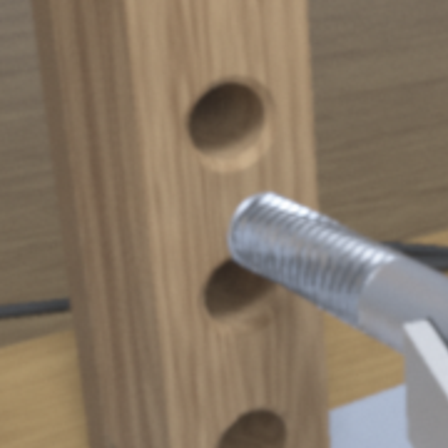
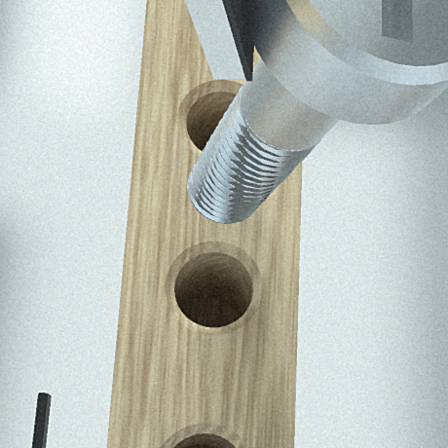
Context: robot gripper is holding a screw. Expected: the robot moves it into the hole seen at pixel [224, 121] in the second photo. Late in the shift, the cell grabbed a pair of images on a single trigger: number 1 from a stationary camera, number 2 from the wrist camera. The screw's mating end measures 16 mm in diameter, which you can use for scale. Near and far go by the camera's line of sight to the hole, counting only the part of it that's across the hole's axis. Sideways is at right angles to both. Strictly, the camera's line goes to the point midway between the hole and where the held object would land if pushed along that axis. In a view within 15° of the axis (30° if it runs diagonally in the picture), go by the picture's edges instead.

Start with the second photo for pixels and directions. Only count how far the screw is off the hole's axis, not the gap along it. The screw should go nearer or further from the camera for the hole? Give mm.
Further, 19.6 mm.
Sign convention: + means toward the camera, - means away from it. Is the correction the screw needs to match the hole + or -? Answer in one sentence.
The correction is -.
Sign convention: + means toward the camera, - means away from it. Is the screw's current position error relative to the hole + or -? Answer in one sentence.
The error is +.
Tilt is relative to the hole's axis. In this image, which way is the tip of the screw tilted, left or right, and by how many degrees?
Left, 11 degrees
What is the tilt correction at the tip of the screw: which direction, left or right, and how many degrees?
Right, 11°
